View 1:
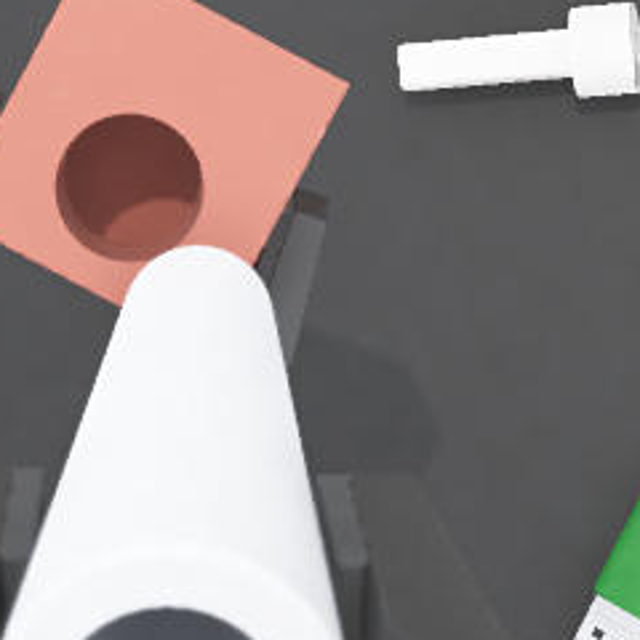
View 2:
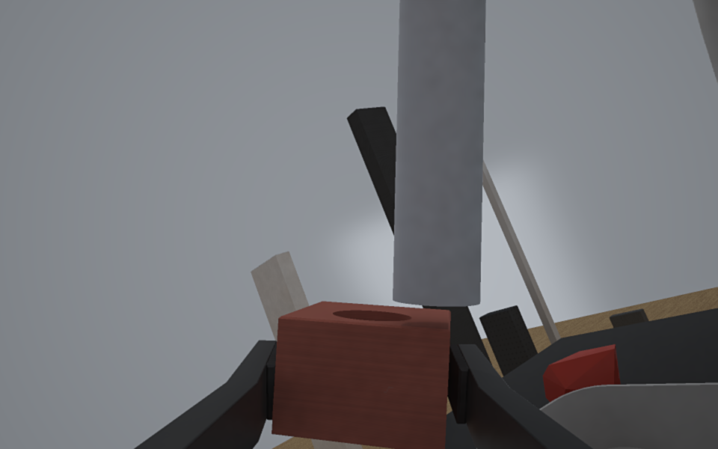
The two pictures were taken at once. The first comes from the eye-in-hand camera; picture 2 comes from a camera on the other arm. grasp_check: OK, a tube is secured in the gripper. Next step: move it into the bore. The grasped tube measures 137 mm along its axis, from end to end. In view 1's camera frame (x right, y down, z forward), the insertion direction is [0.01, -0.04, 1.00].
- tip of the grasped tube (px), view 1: (197, 320)
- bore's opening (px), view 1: (129, 188)
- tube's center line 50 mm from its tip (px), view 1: (192, 397)
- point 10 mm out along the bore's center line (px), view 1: (128, 194)
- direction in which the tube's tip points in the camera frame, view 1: [0.04, -0.04, 1.00]
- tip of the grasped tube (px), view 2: (435, 301)
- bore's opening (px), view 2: (372, 315)
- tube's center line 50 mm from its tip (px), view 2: (440, 67)
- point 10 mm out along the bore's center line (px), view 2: (374, 272)
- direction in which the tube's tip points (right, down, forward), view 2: [-0.03, 1.00, -0.03]
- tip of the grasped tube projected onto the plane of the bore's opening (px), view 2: (434, 326)
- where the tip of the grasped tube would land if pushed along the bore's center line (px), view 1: (197, 314)
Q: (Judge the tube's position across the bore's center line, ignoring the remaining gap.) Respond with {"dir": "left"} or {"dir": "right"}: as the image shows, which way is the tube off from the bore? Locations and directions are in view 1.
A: {"dir": "right"}
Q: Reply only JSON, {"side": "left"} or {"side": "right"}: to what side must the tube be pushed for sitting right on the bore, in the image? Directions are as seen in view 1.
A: {"side": "left"}
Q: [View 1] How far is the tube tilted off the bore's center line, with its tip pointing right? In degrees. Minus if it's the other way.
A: 2
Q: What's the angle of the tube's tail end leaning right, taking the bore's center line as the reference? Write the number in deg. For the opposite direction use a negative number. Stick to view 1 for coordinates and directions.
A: -2
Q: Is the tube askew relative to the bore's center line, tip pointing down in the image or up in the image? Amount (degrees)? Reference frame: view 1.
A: 0°
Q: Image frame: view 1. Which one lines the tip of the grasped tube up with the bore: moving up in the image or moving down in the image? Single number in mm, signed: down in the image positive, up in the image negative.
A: -15.9
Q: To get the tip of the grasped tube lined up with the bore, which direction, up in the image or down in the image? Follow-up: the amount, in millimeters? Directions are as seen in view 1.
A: up, 15.9 mm
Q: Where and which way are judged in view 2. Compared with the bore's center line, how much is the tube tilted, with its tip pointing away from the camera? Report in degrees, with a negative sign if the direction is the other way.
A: 1
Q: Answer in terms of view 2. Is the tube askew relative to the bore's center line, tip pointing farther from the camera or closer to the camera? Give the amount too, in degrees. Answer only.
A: farther, 1°
